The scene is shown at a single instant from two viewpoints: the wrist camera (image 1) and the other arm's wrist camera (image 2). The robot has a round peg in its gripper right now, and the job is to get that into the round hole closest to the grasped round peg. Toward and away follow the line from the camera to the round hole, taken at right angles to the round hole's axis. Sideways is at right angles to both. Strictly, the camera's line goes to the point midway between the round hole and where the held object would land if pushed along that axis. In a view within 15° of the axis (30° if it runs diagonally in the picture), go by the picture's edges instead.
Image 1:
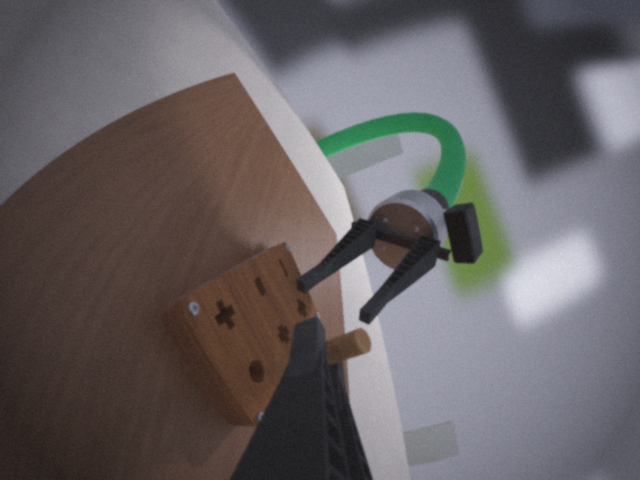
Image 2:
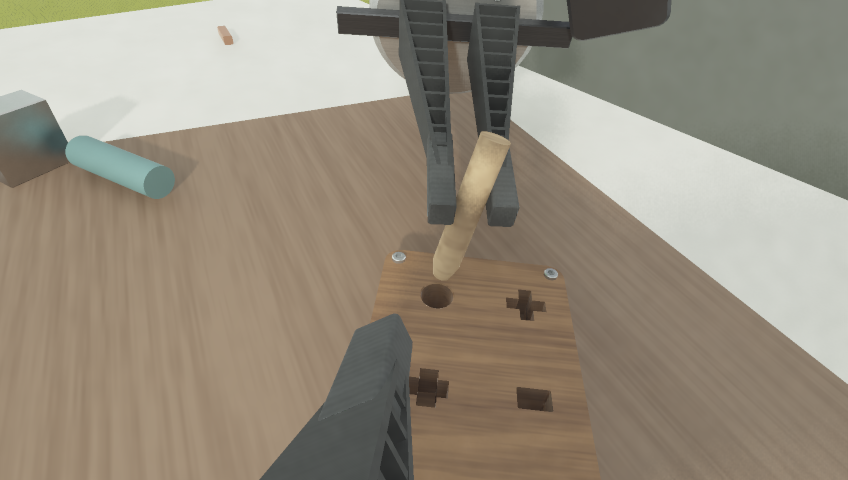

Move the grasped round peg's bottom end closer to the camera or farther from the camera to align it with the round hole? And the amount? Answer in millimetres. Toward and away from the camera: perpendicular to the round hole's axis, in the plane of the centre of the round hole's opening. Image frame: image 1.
0.6 mm farther
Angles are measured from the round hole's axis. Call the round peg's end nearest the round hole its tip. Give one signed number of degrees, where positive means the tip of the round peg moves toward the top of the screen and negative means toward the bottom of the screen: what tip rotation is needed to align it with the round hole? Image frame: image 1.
4
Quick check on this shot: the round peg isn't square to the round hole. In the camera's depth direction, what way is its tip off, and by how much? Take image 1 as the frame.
Away from the camera, 17°
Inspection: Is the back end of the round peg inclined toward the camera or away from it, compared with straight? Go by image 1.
The back end is inclined 17° toward the camera.
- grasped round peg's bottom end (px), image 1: x=273, y=368
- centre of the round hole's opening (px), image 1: x=257, y=371
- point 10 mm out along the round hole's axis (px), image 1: x=273, y=369
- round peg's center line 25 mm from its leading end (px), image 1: x=308, y=358
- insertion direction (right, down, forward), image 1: [-0.89, 0.35, 0.29]
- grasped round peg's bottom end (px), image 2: x=441, y=275
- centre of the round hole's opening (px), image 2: x=437, y=294
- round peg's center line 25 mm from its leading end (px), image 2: x=464, y=217
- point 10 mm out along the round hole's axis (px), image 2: x=439, y=276
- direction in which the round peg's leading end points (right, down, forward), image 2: [-0.31, 0.82, 0.48]
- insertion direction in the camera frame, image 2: [-0.08, 0.74, 0.67]
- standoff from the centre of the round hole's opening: 10.5 mm
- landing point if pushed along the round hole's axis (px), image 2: x=438, y=294
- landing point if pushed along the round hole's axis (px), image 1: x=256, y=370
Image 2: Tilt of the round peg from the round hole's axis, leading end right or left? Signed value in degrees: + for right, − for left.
-13
